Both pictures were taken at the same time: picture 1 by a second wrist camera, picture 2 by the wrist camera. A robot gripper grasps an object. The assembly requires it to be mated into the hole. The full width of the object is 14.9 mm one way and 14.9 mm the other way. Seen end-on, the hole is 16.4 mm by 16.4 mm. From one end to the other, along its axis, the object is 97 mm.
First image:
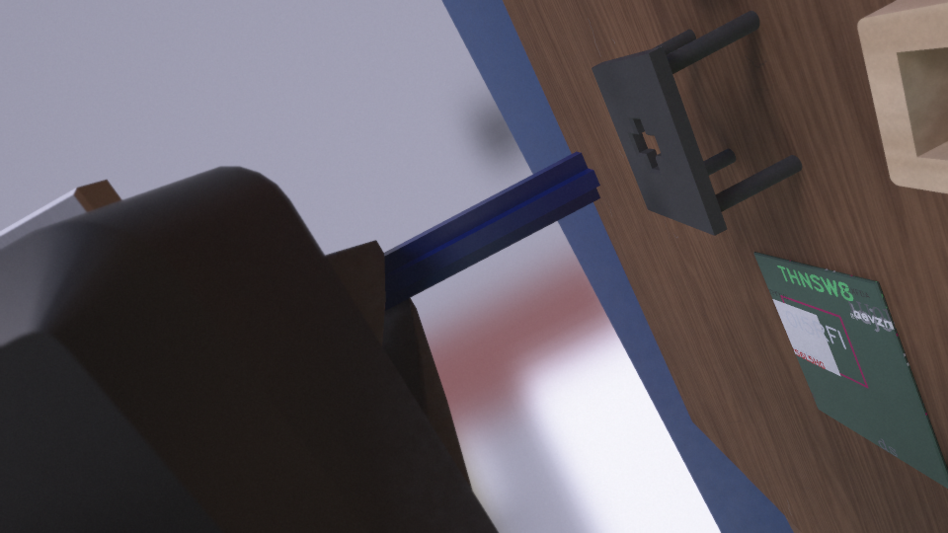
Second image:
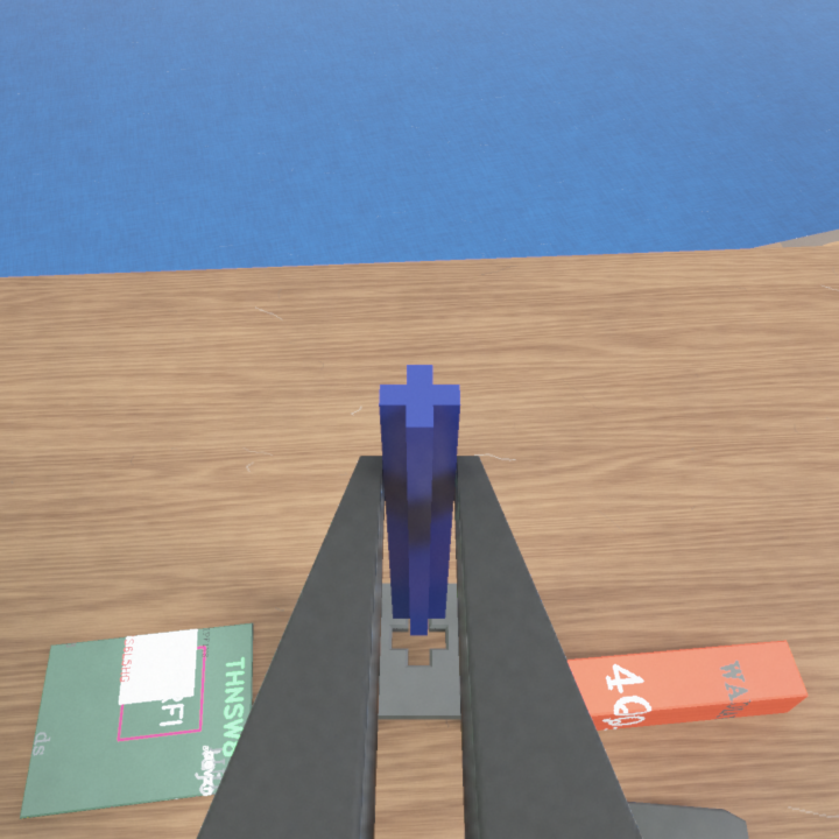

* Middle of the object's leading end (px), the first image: (588, 174)
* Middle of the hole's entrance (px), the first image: (644, 146)
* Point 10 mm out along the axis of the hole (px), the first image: (614, 162)
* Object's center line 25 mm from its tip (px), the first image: (513, 214)
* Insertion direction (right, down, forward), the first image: [0.89, -0.46, -0.02]
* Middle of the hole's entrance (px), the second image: (418, 637)
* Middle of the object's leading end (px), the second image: (419, 610)
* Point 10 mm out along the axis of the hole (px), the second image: (418, 624)
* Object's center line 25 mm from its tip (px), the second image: (419, 570)
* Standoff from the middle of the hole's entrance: 18.4 mm
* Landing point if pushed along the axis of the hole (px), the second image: (419, 635)
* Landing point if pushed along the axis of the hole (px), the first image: (643, 145)
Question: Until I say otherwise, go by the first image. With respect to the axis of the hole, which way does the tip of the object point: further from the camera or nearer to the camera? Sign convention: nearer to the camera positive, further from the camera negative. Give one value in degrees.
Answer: 0
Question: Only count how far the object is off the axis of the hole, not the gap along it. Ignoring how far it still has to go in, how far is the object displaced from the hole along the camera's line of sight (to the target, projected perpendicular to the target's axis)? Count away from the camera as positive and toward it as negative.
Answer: +0.6 mm
